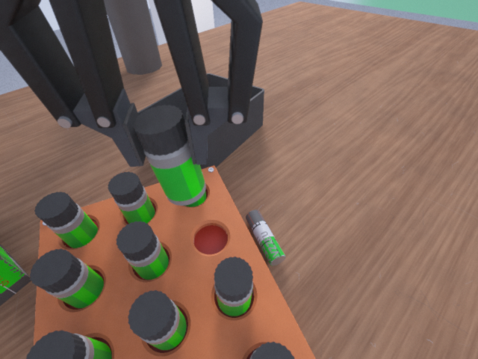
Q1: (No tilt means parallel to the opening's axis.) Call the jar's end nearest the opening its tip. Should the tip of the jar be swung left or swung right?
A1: It should be swung left.

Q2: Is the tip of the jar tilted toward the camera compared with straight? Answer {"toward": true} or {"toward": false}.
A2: {"toward": true}

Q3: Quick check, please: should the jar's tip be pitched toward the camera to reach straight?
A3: No

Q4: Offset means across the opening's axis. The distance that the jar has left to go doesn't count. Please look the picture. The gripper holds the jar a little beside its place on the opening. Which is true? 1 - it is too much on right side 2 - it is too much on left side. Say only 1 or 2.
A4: 2

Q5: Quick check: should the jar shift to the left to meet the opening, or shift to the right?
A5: It should shift to the right.
